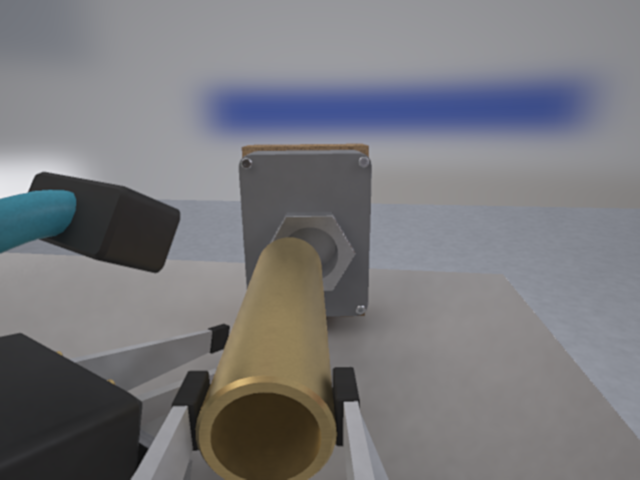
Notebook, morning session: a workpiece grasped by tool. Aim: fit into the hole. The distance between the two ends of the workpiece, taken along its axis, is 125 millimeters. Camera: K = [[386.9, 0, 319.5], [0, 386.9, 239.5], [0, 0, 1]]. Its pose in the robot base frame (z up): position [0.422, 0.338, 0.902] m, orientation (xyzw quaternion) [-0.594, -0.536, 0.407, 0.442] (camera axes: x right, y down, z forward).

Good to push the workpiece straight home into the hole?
No. Shift the workpiece 11.6 mm right and 1.4 mm farther from the camera. Then guide it straight in.
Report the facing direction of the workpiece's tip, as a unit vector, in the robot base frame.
[-1.00, 0.07, 0.00]
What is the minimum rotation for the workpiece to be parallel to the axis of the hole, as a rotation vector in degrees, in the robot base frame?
[0, 0, 0]
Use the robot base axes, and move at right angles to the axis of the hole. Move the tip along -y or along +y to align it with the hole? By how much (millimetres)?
+y, 11.4 mm
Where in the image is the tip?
x=289, y=268
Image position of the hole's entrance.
x=309, y=254
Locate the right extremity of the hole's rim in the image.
x=338, y=256
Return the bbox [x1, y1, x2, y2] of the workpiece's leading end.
[257, 237, 321, 297]
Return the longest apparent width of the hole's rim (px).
57 px
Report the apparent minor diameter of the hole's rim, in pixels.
53 px
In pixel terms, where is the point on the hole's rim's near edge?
x=311, y=227
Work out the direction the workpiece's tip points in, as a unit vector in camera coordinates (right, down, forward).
[-0.03, -0.28, 0.96]
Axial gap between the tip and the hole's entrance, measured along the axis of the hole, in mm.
29.9 mm
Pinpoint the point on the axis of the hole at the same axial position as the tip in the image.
x=310, y=271
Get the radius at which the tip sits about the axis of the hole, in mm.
11.7 mm
